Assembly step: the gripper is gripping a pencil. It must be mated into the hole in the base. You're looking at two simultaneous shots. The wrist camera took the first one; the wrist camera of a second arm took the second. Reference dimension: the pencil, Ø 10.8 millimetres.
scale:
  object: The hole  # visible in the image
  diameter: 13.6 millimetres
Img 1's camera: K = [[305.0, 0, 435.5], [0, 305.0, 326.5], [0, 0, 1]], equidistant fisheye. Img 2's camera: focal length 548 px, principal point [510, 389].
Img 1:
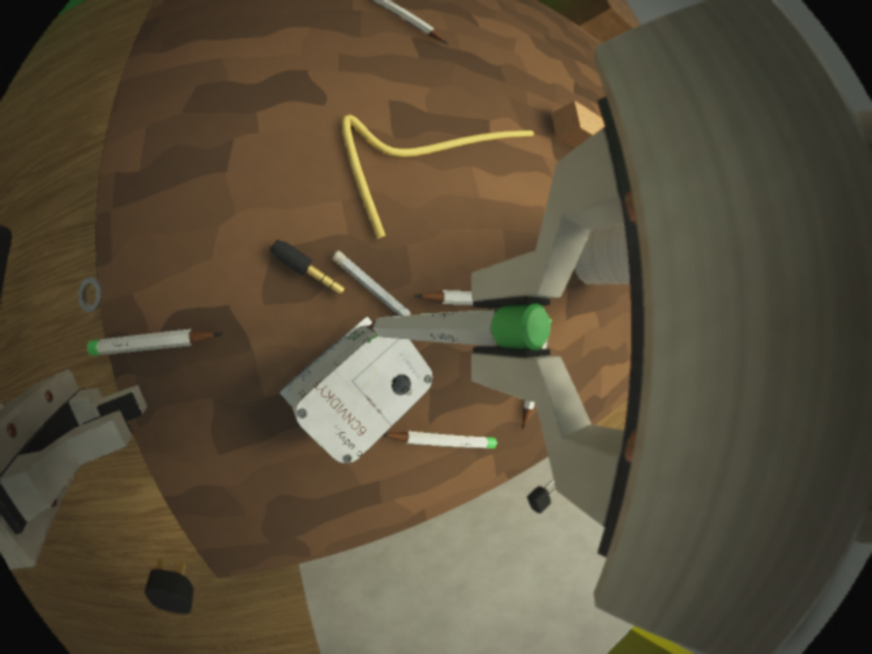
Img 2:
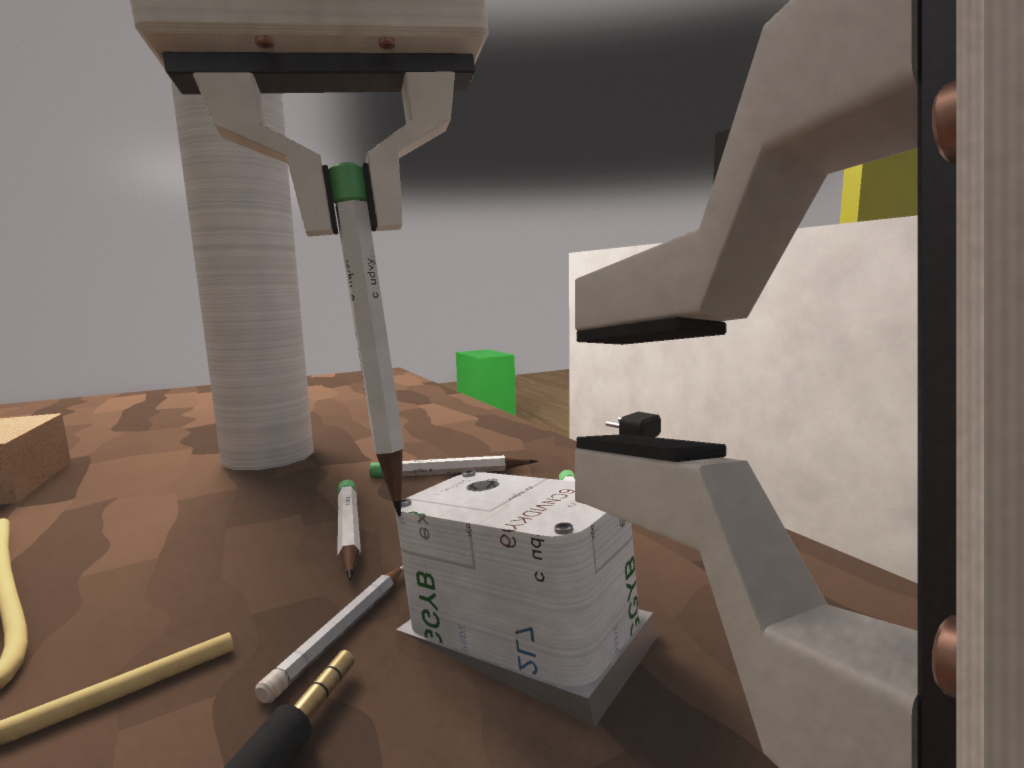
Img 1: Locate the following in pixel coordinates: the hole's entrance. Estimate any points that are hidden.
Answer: [401, 384]
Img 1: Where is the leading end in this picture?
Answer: [367, 327]
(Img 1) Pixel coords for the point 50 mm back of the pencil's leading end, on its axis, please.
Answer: [407, 327]
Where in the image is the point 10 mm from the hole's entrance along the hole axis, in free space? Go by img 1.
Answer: [409, 387]
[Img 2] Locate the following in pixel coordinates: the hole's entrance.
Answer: [482, 485]
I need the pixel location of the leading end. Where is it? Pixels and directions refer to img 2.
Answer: [399, 516]
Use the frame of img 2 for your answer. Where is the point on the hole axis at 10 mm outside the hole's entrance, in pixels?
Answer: [480, 461]
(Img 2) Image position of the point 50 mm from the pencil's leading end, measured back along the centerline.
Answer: [377, 374]
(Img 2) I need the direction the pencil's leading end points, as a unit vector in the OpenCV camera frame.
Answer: [0.12, 0.98, 0.13]
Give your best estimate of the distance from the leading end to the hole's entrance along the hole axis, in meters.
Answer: 0.002 m
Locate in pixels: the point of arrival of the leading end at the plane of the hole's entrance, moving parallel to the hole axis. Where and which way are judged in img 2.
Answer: [400, 520]
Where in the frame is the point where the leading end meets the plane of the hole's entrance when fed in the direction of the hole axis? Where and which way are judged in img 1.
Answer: [366, 326]
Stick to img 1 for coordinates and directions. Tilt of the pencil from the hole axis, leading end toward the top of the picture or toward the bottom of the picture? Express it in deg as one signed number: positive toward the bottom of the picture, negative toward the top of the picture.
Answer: 1
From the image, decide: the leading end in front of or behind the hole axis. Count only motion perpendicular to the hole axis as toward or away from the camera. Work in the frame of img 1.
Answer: In front
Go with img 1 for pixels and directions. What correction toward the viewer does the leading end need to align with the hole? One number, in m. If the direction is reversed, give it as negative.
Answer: -0.031
